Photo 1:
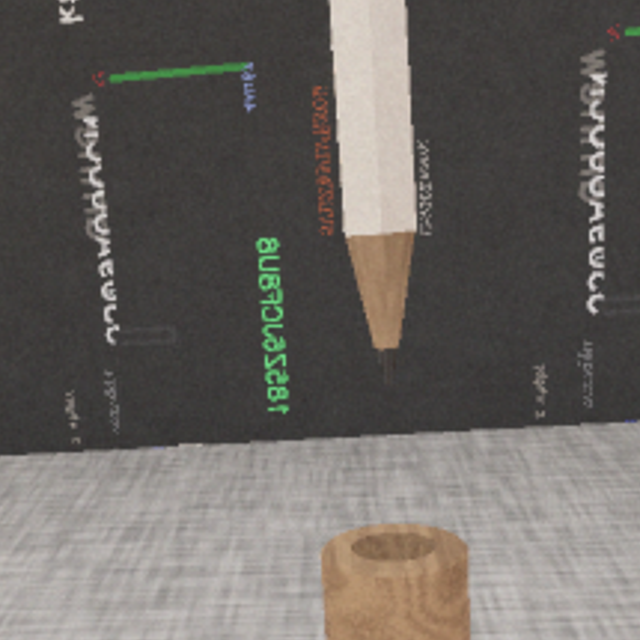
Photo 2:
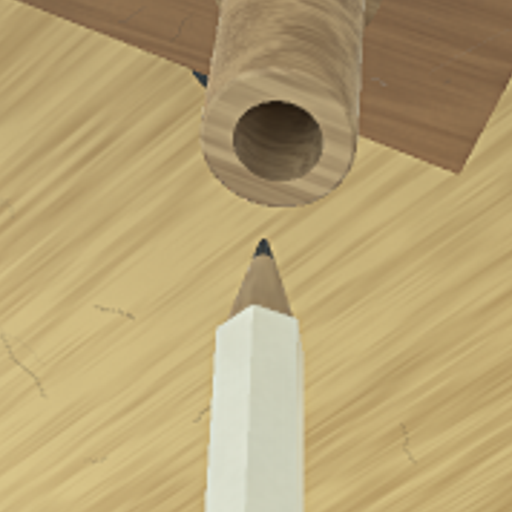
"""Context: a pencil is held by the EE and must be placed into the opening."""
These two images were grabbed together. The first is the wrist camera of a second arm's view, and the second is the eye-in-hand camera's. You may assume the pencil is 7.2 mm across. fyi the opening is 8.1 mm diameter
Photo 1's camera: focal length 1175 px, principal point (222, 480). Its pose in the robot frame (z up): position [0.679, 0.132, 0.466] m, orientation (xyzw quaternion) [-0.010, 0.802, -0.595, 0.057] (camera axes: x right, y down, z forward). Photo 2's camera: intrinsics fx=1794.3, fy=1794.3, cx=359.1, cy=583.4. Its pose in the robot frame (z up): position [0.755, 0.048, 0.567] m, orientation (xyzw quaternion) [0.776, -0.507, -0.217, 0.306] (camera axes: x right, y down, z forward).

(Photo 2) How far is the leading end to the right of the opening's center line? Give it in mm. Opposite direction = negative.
-0.2
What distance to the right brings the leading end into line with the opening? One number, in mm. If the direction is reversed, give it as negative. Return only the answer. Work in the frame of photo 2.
0.2
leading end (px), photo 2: (263, 242)
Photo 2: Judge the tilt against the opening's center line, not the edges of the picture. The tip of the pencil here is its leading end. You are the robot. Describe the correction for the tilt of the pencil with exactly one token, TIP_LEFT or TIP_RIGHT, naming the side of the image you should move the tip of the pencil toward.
TIP_RIGHT
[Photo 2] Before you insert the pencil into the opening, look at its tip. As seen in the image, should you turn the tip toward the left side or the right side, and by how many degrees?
The right side, 3 degrees
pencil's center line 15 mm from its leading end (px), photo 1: (379, 217)
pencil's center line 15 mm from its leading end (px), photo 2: (260, 352)
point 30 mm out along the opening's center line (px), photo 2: (254, 344)
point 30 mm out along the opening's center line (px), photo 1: (380, 227)
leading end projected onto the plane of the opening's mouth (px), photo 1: (395, 547)
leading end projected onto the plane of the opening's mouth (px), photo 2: (275, 142)
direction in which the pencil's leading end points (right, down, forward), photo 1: [0.09, 0.97, 0.24]
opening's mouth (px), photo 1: (393, 546)
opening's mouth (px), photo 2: (278, 141)
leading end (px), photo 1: (388, 384)
